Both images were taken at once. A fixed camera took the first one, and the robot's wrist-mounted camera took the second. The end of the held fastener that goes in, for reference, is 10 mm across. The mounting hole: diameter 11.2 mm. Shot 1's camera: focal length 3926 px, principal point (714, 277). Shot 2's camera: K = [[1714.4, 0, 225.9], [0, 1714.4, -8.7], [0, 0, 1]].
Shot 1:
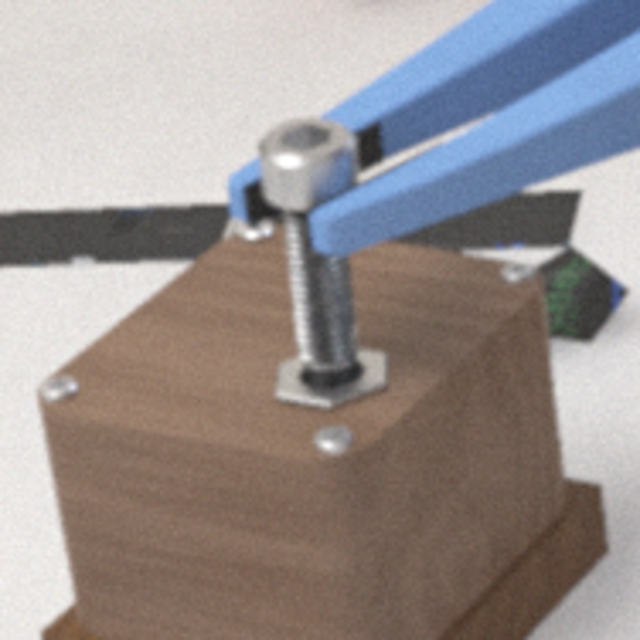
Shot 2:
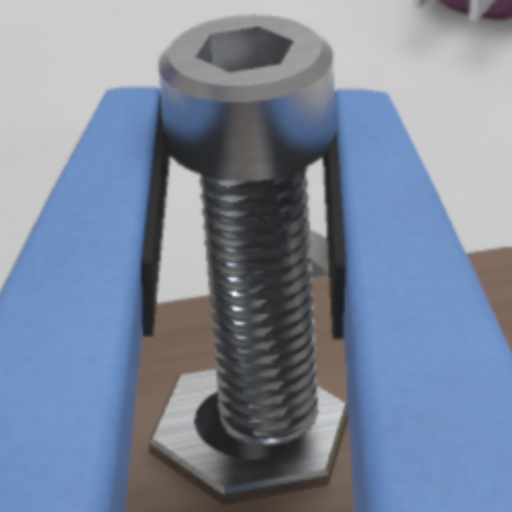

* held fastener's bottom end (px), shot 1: (329, 355)
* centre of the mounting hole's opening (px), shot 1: (331, 373)
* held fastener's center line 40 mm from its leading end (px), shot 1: (306, 139)
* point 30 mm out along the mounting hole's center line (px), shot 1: (307, 208)
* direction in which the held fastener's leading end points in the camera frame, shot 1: [0.04, 0.86, 0.50]
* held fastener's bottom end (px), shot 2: (269, 414)
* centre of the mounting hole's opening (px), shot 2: (250, 420)
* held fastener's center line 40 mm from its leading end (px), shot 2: (245, 53)
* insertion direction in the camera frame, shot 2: [0.00, 0.90, 0.44]
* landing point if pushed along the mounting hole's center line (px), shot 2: (268, 430)
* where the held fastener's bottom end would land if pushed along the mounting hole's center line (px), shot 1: (331, 366)
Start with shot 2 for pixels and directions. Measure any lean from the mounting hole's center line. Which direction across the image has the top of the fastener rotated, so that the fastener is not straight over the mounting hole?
Left
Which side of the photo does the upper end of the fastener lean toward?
The left.
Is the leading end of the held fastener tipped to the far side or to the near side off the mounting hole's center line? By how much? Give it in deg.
near side, 1°
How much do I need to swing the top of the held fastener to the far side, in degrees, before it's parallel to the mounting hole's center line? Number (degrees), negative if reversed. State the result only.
-1
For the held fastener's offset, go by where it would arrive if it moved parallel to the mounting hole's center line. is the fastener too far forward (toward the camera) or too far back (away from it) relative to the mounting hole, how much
too far forward, 2 mm
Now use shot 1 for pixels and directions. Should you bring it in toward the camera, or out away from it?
In toward the camera
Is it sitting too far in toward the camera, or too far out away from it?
Too far out away from it
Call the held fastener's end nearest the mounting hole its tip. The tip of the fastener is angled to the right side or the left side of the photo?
It is angled to the left side.
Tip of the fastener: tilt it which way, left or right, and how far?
2° to the right
